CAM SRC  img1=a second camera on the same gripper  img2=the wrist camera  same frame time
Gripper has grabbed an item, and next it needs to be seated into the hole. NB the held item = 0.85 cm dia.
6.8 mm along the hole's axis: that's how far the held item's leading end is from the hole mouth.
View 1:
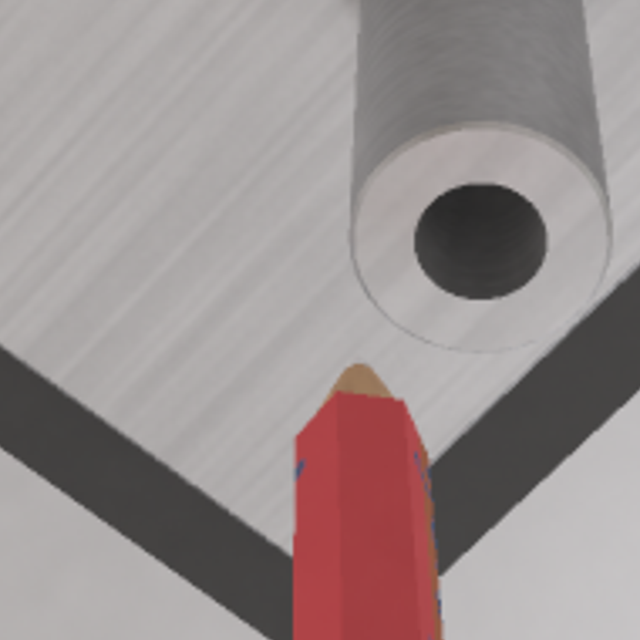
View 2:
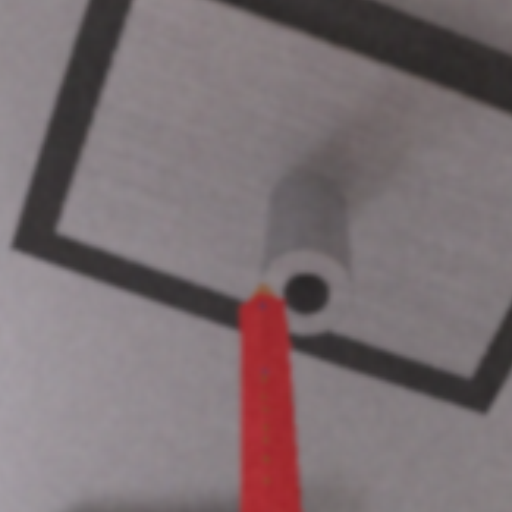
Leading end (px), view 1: (357, 360)
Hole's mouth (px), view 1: (480, 242)
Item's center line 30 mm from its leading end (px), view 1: (368, 614)
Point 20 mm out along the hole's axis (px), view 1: (487, 399)
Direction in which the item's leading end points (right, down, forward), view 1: [0.01, -0.38, 0.93]
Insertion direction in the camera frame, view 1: [0.05, -0.42, 0.90]
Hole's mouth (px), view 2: (306, 294)
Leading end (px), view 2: (263, 281)
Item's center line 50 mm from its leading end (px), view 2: (269, 454)
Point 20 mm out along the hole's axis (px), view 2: (305, 349)
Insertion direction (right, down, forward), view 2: [0.07, -0.36, 0.93]
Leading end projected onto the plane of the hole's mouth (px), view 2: (264, 265)
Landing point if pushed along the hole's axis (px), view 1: (359, 309)
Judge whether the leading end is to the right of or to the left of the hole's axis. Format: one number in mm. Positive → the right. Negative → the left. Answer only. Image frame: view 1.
-8.2
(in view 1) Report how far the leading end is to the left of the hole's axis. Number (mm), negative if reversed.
+8.2
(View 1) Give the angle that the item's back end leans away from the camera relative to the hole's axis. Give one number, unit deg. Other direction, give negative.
-3
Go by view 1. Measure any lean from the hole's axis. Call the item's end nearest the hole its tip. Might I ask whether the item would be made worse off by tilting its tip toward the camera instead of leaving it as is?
No
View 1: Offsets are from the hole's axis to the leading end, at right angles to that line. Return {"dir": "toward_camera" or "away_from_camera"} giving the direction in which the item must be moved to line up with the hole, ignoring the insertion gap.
{"dir": "toward_camera"}
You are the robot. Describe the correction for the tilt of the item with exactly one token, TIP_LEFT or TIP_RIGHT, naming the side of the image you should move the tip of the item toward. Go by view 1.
TIP_RIGHT
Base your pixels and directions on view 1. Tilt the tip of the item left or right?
Right
